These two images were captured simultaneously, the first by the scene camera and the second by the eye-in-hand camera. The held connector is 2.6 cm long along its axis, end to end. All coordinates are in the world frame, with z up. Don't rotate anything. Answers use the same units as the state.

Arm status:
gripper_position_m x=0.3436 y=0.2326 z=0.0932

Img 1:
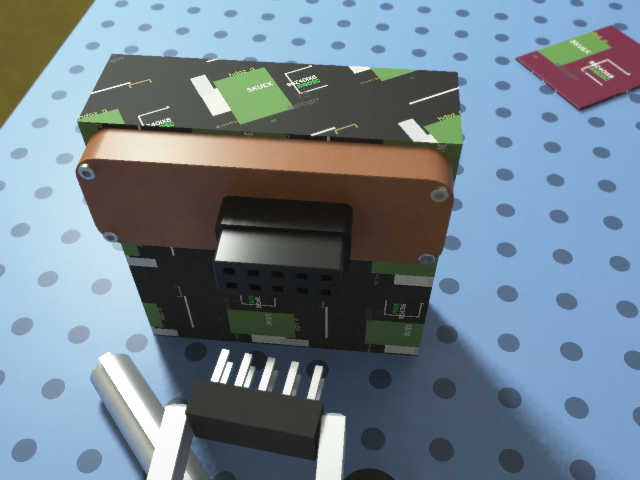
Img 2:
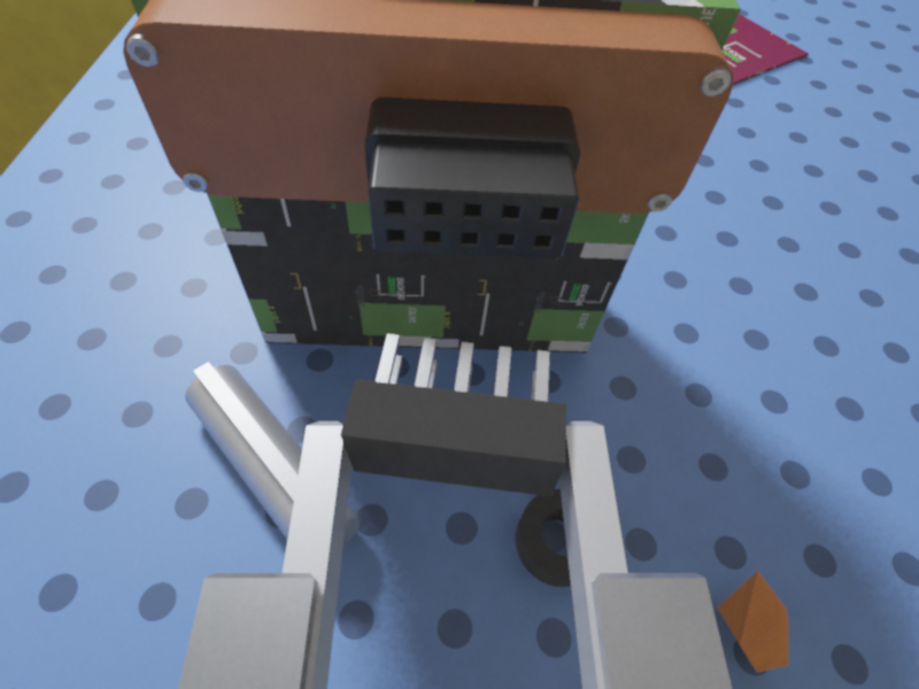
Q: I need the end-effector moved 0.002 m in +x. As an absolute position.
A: x=0.3456 y=0.2326 z=0.0932
